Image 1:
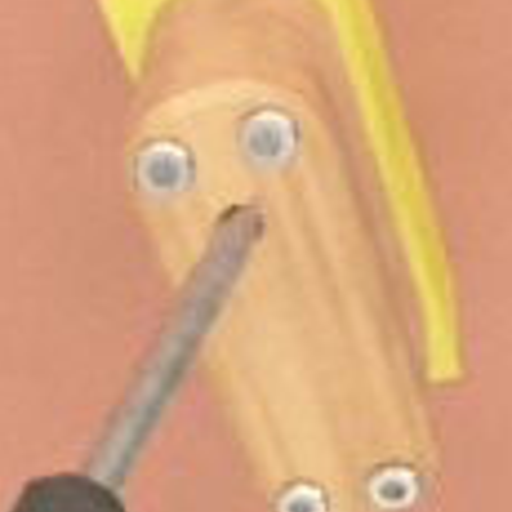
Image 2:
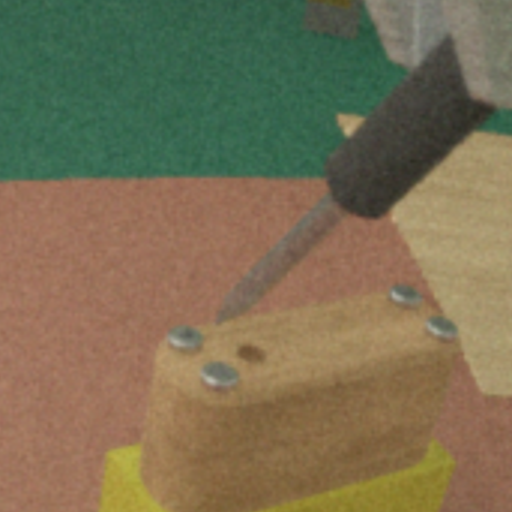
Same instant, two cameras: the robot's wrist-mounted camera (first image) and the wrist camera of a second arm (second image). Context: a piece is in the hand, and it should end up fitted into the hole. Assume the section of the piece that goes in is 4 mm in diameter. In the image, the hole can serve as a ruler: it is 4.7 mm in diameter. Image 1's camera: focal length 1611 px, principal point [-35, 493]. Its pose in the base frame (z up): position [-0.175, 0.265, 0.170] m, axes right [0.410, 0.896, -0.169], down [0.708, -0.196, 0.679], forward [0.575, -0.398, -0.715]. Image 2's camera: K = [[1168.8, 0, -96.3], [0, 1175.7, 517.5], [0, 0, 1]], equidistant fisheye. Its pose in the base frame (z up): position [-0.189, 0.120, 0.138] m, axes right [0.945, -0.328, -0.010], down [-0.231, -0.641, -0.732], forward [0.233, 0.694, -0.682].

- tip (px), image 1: [258, 197]
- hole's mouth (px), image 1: [239, 226]
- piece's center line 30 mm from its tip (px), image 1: [103, 472]
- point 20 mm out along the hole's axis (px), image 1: [228, 359]
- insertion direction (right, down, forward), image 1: [0.17, -0.68, 0.71]
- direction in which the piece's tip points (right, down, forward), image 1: [0.48, -0.81, 0.32]
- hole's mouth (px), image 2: [251, 354]
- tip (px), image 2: [215, 323]
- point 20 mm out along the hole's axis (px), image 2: [274, 235]
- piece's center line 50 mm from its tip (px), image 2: [433, 110]
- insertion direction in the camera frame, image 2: [0.01, 0.73, 0.68]
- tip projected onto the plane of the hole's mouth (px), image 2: [211, 346]
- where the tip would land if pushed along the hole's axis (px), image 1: [259, 172]
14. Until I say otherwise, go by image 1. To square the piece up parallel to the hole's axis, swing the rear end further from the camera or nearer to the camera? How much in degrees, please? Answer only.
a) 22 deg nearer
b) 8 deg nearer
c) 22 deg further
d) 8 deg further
a
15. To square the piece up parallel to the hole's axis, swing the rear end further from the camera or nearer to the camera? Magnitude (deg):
nearer, 22 deg
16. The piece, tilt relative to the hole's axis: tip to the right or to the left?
right
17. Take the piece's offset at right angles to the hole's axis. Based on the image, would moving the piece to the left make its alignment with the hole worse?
No
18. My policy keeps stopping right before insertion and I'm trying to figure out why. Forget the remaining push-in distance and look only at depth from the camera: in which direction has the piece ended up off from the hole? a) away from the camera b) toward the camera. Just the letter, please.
b
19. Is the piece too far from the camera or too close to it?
Too close to the camera, by 5.9 mm.
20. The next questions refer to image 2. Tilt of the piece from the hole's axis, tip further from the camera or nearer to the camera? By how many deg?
further, 16 deg
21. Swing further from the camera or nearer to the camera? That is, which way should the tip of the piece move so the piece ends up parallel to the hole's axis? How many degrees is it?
nearer, 16 deg
